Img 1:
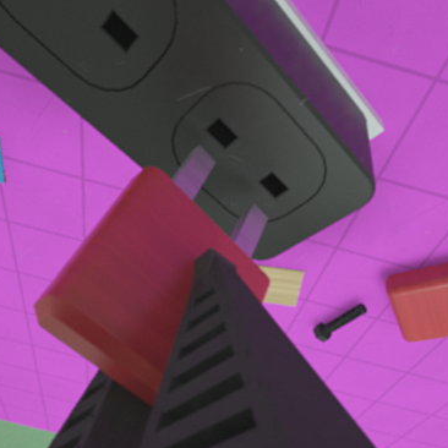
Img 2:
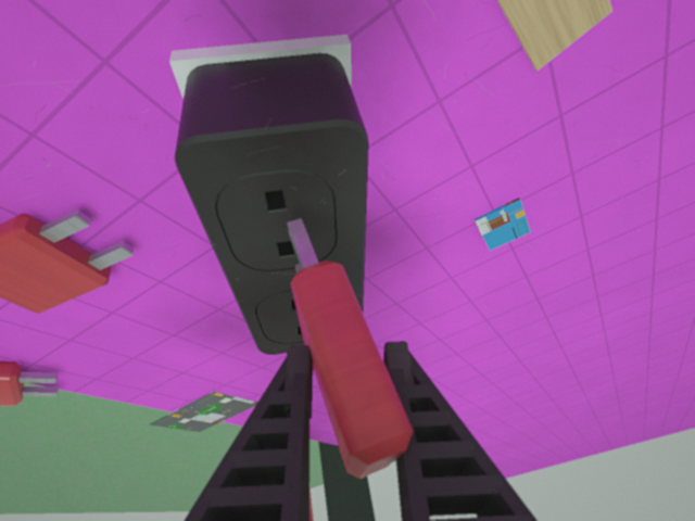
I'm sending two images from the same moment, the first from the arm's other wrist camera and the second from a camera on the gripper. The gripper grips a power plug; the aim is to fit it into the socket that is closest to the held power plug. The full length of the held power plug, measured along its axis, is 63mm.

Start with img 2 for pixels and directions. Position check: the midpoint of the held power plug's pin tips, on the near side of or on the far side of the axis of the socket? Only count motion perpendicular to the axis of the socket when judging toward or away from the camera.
far side

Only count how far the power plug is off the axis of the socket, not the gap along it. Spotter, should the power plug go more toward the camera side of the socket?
Yes

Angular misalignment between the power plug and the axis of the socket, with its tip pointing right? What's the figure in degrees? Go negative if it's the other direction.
-11

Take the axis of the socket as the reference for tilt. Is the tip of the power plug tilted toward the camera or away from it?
toward

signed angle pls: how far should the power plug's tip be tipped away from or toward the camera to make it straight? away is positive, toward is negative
+6°

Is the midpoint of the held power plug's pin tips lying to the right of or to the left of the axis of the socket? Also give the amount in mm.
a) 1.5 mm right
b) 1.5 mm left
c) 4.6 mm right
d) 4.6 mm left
c

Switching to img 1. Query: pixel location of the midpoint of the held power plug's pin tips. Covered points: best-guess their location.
(231, 185)

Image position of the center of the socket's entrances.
(248, 161)

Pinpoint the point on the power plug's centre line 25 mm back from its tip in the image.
(197, 246)

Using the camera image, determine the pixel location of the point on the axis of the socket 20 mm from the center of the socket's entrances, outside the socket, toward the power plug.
(240, 203)

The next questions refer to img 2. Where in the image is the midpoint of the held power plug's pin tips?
(298, 248)

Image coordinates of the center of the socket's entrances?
(281, 227)

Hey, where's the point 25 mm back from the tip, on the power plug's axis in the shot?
(324, 319)

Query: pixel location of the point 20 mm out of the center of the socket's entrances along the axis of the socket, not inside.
(286, 278)

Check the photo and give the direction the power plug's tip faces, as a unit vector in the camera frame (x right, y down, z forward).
[-0.35, -0.80, 0.49]

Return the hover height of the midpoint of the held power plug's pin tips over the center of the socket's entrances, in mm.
8.7 mm

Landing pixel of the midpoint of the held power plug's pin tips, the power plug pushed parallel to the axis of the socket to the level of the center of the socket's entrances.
(295, 227)

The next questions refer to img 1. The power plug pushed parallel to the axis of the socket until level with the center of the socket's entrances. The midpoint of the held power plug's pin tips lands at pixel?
(235, 167)

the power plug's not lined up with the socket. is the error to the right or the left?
to the left

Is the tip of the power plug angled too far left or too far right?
Too far right

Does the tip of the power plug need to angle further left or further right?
Further left
